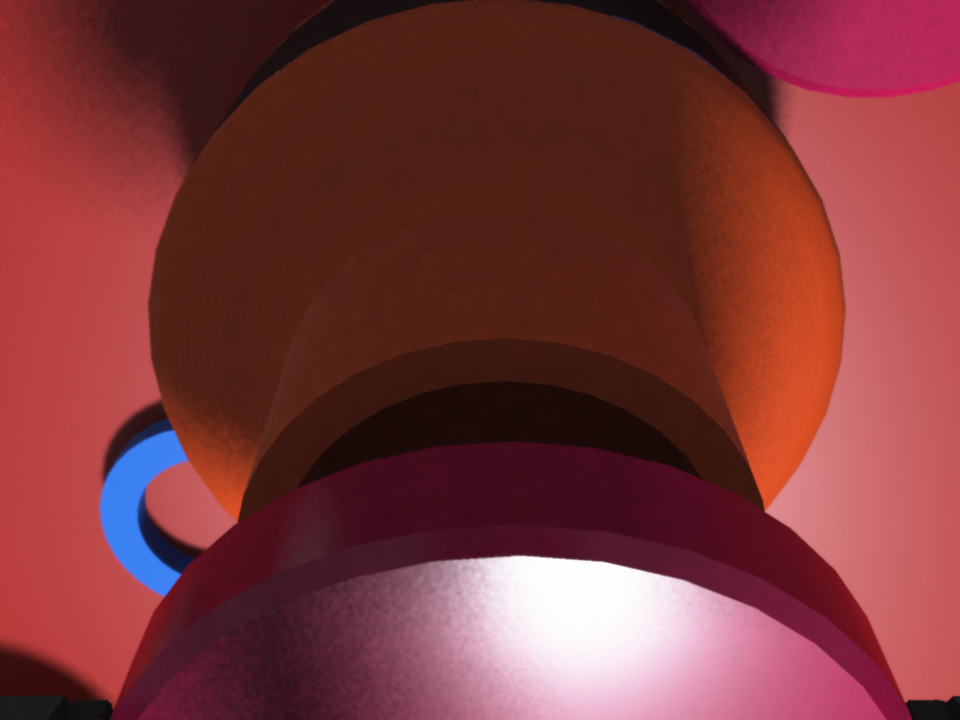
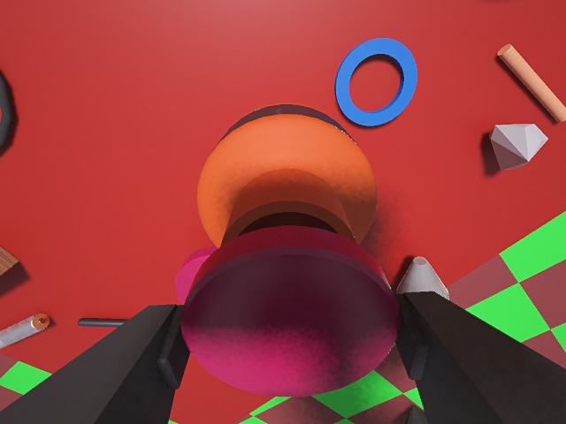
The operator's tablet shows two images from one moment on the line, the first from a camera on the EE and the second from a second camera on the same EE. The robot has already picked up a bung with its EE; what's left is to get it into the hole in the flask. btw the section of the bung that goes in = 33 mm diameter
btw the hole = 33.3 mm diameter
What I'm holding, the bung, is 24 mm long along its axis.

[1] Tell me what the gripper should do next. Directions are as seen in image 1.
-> It's lined up and straight, so slide it straight in.
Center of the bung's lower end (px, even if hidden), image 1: (502, 587)
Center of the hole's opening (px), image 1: (501, 573)
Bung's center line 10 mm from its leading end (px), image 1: (505, 688)
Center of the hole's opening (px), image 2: (288, 262)
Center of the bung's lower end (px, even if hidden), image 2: (288, 265)
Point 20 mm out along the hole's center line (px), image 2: (290, 318)
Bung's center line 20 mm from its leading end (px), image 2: (290, 324)
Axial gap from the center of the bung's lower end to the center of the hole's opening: 1.6 mm
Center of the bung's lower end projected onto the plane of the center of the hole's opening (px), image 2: (288, 262)
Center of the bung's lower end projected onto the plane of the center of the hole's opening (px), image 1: (502, 573)
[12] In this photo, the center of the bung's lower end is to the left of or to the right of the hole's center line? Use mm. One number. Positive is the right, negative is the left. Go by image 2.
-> -0.1
